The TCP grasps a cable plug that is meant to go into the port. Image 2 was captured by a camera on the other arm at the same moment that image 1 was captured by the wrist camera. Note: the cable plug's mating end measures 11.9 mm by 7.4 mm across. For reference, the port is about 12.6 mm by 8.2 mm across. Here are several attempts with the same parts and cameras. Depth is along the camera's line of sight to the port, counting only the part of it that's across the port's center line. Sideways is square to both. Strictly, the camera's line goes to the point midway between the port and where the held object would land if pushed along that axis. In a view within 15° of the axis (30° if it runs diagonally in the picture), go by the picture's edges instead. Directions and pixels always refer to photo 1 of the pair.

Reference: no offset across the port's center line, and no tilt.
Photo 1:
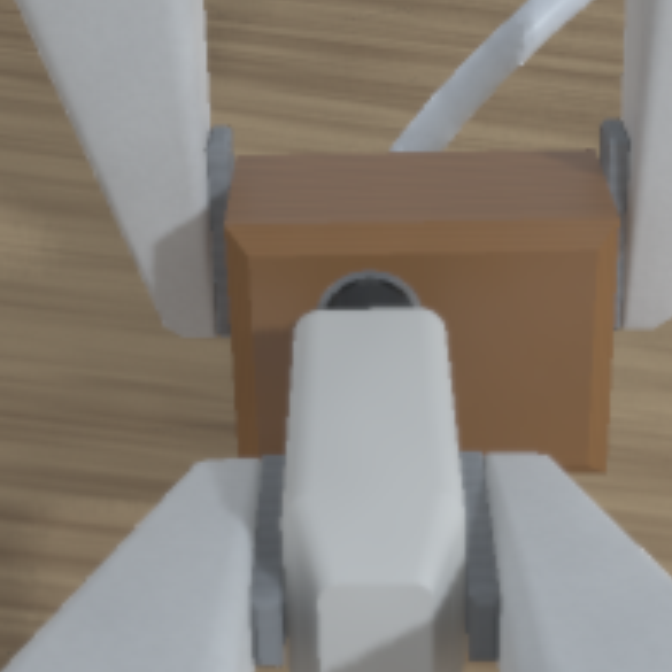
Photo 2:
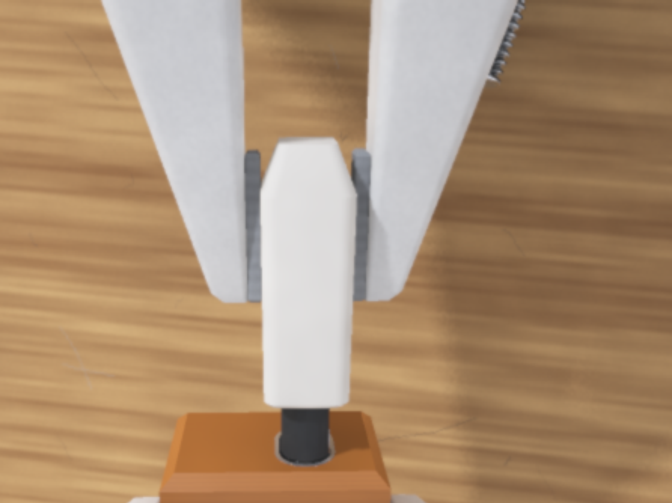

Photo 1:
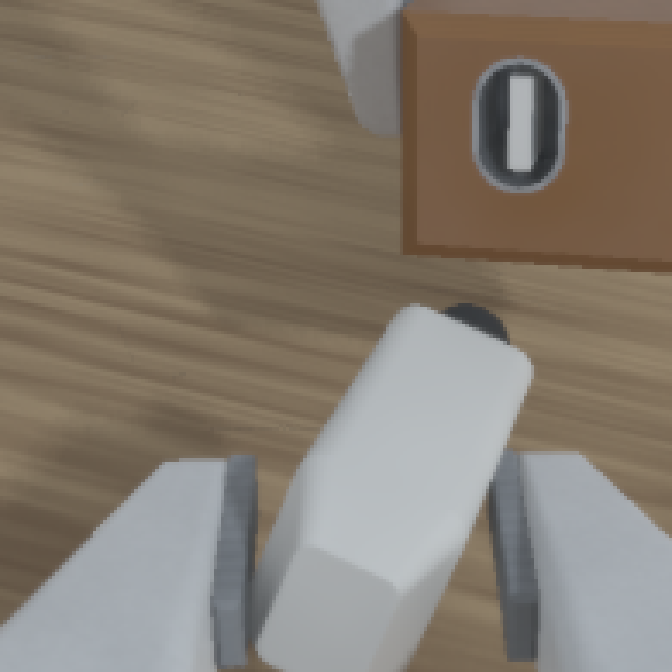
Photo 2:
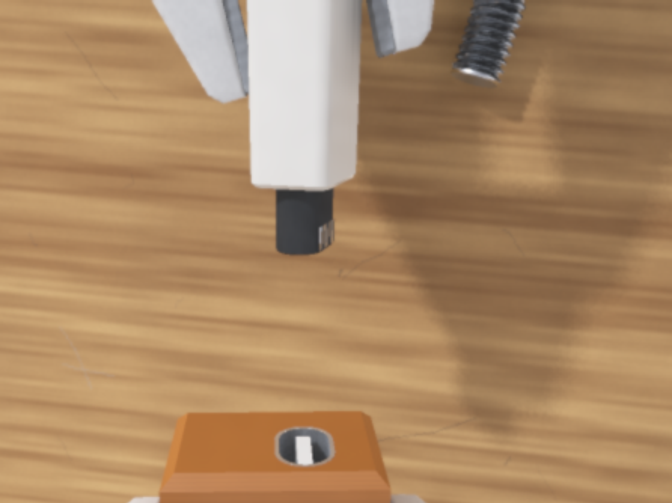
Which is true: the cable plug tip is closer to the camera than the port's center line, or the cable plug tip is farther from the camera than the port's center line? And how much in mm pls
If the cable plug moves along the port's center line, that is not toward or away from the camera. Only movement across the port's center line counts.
farther, 12.9 mm
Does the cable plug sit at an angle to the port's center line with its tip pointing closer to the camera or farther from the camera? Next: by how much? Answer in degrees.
0.0 deg
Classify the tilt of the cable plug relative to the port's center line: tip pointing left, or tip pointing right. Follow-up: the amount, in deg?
0.0 deg
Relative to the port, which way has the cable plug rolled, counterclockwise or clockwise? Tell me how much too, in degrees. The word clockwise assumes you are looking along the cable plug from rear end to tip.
clockwise, 21.4 deg
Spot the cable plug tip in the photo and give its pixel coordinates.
x=459, y=363
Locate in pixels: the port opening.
x=518, y=126
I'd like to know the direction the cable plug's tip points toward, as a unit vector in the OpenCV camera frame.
[0.22, -0.39, 0.90]
